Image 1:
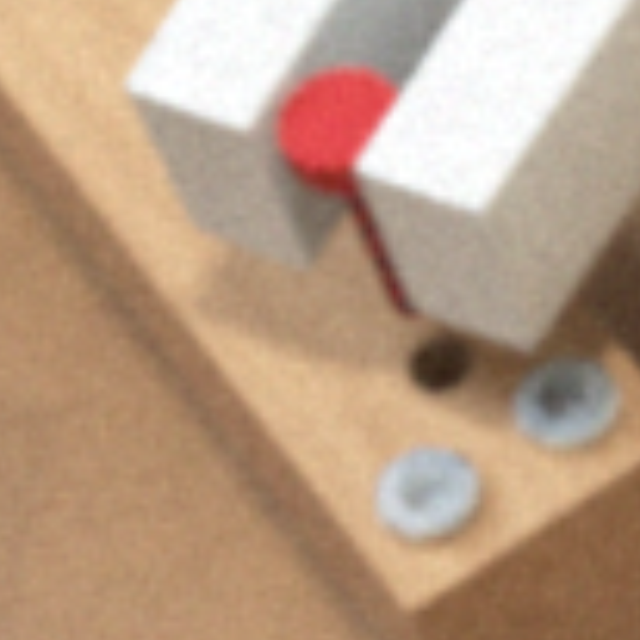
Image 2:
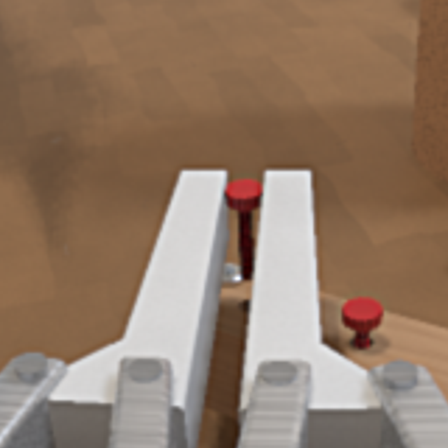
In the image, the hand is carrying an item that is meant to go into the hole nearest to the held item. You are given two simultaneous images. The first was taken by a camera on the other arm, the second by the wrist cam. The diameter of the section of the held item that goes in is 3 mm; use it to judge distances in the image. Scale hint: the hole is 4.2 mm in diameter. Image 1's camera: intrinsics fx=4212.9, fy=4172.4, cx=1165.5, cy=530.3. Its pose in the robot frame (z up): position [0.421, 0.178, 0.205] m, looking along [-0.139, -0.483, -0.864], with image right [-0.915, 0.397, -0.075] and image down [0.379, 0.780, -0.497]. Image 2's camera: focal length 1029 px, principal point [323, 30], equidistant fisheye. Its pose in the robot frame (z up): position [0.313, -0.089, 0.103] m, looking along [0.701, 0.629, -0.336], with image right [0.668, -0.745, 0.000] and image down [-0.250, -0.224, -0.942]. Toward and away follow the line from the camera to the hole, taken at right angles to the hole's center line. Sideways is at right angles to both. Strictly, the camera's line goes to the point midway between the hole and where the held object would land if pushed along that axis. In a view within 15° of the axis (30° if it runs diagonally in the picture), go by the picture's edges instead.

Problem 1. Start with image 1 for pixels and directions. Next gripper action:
It's lined up and straight, so slide it straight in.
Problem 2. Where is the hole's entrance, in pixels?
[441, 364]
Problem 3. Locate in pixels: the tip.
[415, 299]
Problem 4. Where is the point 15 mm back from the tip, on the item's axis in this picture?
[355, 156]
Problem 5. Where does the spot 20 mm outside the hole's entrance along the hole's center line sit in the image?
[362, 179]
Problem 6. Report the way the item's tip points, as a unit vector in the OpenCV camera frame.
[0.08, 0.50, 0.86]
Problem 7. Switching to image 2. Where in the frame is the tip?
[247, 277]
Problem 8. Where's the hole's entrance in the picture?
[247, 306]
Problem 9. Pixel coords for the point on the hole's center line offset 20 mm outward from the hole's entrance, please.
[244, 214]
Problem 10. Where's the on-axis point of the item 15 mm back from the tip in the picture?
[244, 207]
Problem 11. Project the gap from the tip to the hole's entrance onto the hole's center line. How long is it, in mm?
6.7 mm
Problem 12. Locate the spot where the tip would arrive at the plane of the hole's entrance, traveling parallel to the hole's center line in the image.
[248, 307]
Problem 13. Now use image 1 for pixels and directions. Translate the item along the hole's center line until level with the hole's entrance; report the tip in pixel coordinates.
[440, 358]
